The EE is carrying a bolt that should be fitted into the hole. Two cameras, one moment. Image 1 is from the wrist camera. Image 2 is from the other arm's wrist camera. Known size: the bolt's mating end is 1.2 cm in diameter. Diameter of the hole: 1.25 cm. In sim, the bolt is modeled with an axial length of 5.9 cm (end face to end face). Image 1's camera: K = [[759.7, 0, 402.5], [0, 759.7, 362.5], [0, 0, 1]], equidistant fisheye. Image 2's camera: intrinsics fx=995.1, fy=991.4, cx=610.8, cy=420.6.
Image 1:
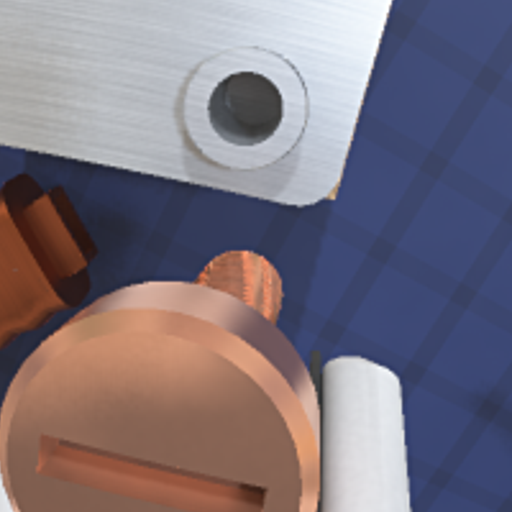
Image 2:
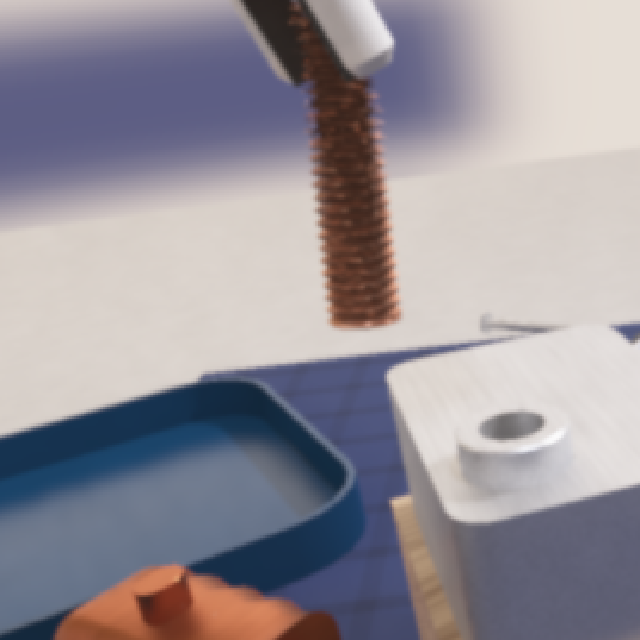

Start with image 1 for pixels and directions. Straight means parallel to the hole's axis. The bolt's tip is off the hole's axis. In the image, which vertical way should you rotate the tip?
Up
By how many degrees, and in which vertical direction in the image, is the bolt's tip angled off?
7° down
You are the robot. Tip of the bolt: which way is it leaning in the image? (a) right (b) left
a
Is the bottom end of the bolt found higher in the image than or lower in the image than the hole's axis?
Lower
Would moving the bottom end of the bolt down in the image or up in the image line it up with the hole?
Up
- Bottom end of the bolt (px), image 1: [240, 291]
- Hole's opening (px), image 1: [245, 109]
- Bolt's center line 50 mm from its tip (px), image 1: [172, 429]
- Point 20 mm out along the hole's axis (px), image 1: [237, 121]
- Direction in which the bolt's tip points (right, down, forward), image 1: [-0.10, -0.30, 0.95]
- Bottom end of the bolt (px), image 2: [365, 321]
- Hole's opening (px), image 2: [511, 425]
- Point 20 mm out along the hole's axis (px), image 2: [496, 321]
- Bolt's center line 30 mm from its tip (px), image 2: [344, 125]
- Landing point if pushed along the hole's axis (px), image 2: [396, 467]
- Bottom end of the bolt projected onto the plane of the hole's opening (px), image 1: [249, 241]
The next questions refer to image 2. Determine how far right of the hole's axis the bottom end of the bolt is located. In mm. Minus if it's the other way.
-21
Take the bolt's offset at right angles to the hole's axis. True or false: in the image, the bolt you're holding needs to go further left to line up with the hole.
False
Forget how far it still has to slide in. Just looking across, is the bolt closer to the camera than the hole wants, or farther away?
closer
